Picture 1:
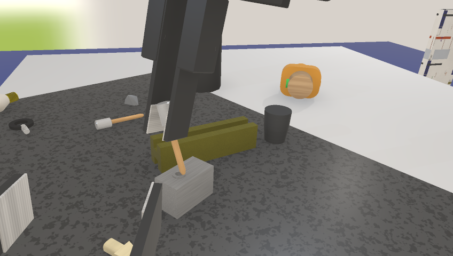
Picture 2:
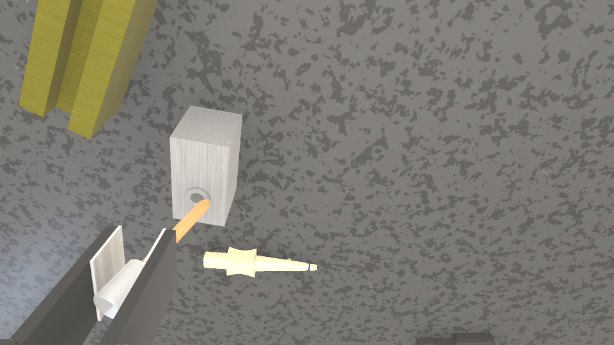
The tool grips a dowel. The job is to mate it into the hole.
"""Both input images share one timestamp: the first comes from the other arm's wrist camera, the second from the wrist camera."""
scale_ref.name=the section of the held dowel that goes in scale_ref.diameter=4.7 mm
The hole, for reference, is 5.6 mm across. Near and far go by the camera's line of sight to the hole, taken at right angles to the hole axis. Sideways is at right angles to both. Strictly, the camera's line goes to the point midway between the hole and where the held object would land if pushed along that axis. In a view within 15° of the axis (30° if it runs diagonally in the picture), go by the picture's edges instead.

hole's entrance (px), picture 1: (178, 173)
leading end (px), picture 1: (183, 174)
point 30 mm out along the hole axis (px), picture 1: (178, 138)
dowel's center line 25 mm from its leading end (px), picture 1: (174, 143)
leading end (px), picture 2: (207, 201)
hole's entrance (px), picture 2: (197, 198)
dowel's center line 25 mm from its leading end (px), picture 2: (169, 241)
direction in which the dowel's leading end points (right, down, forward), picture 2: [0.35, -0.52, 0.78]
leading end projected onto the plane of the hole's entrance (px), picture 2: (207, 199)
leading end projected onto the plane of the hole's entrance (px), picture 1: (183, 175)
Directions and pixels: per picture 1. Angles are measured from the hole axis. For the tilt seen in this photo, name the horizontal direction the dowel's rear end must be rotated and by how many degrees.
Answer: Right, 13°
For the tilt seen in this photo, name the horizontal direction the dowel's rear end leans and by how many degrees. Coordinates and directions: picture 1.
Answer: Left, 13°
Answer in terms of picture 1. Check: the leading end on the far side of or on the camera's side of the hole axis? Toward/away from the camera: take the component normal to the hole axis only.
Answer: camera's side
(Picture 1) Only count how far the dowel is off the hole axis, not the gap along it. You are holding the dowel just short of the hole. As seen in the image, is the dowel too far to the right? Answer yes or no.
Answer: Yes
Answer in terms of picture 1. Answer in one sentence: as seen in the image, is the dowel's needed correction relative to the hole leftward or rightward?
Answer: Its needed correction is leftward.
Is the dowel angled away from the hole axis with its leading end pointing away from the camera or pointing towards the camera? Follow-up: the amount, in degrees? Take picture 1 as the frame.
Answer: 12° towards
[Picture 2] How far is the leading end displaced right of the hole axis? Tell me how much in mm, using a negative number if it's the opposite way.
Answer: 4
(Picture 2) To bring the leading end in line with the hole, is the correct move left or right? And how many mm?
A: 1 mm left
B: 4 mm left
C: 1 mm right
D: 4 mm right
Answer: B
